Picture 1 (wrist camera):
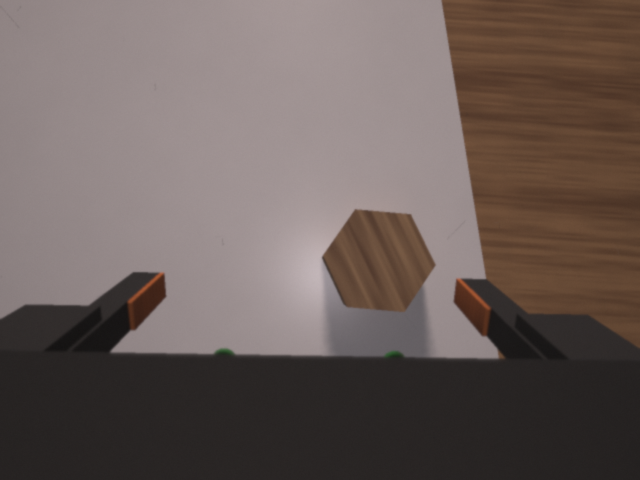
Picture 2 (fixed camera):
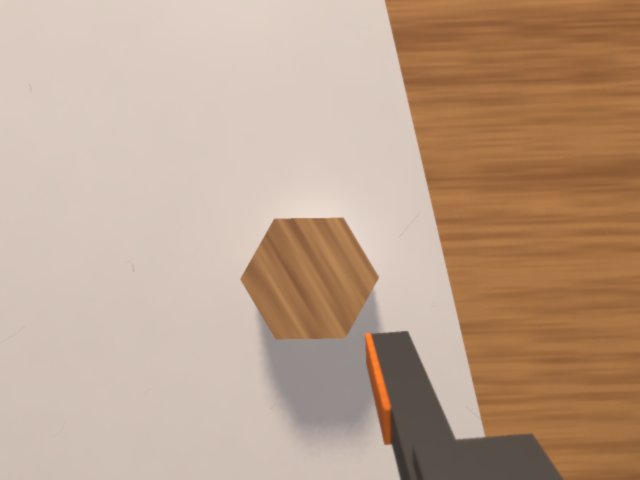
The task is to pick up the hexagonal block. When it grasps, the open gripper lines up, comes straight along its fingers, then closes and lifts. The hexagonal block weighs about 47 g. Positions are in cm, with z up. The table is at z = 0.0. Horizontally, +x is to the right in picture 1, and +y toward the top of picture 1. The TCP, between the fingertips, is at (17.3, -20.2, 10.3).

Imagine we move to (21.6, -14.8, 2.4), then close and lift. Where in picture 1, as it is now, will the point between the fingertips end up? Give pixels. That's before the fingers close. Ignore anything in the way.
(384, 190)

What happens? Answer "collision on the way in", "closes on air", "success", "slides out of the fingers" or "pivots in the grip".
closes on air
